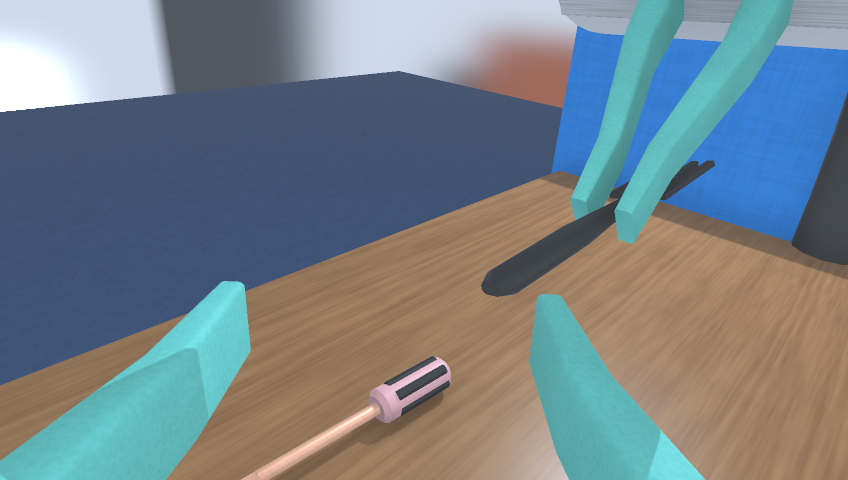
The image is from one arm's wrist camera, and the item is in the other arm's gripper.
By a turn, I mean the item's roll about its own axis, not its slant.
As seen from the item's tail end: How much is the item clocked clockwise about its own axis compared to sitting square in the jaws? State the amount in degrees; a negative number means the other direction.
15.9
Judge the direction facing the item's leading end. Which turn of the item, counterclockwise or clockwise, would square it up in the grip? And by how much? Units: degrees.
Clockwise, 15.9 degrees
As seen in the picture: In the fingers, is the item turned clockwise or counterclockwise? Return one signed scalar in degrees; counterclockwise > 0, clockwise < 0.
15.9
